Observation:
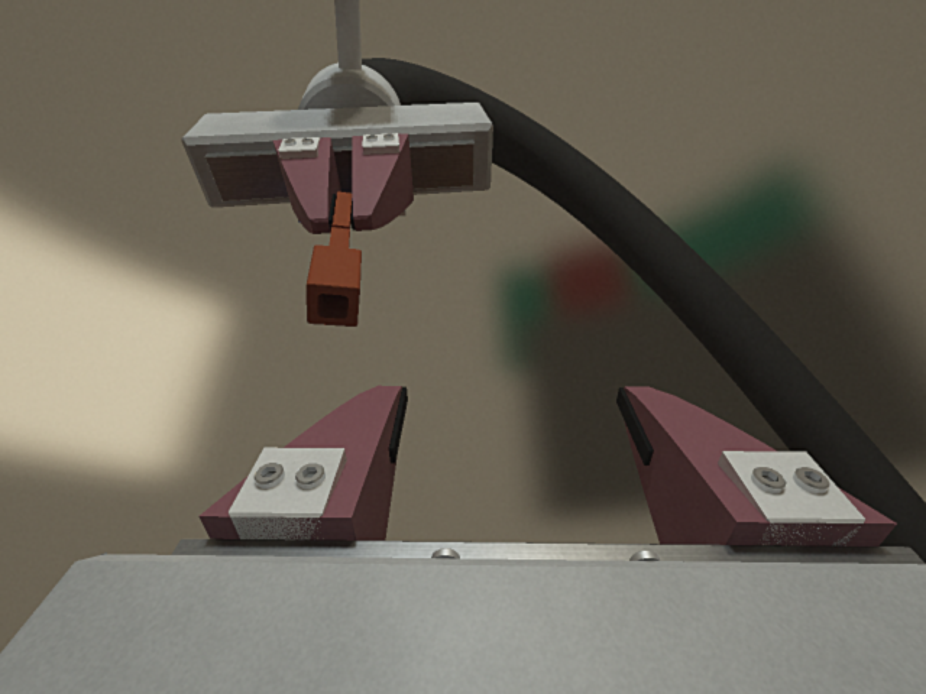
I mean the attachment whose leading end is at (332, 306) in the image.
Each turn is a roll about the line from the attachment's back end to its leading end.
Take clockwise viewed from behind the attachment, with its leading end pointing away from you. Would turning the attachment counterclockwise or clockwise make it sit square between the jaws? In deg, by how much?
clockwise, 12°
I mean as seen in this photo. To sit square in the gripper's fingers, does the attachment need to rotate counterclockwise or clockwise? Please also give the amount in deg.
counterclockwise, 12°
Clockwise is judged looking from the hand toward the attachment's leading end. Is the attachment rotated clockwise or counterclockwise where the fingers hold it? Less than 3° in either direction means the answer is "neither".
counterclockwise
